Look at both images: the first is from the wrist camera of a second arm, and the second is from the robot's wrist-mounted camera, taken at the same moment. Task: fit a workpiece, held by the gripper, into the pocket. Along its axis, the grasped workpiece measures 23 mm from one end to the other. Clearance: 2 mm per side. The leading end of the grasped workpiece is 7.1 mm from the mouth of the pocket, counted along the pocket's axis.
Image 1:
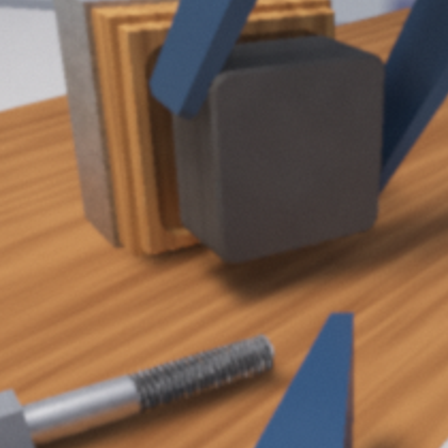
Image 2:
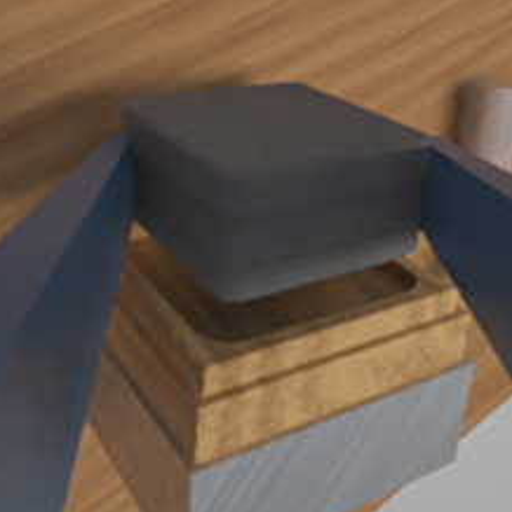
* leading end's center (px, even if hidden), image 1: [257, 133]
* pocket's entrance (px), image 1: [242, 133]
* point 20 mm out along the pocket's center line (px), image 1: [281, 156]
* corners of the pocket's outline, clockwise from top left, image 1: [142, 44], [323, 26], [322, 203], [161, 240]
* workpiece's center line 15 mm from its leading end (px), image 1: [287, 151]
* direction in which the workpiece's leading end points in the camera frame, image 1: [-0.57, -0.43, 0.70]
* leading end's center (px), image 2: [262, 228]
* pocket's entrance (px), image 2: [257, 255]
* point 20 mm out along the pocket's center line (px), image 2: [263, 163]
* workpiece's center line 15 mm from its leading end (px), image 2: [267, 157]
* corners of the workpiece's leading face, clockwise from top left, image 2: [119, 206], [287, 174], [419, 252], [225, 306]
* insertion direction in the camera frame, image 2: [-0.04, 0.94, 0.33]
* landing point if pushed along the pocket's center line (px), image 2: [260, 259]
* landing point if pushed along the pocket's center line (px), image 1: [243, 125]
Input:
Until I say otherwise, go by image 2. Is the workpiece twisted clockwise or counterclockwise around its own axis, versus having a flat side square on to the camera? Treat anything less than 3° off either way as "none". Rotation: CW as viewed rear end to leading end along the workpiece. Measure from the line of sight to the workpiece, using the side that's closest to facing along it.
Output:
counterclockwise
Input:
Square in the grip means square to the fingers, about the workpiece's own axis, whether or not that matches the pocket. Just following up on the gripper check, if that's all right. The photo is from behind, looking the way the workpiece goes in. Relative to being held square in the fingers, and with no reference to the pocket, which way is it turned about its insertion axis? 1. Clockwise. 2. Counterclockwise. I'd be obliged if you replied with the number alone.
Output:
2
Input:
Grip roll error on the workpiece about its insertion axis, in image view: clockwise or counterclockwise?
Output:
counterclockwise
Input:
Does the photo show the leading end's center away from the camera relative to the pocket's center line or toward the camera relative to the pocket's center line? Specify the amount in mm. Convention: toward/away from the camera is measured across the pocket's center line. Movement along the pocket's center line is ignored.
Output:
toward, 2 mm
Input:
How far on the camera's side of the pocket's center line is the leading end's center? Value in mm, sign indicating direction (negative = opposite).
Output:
2
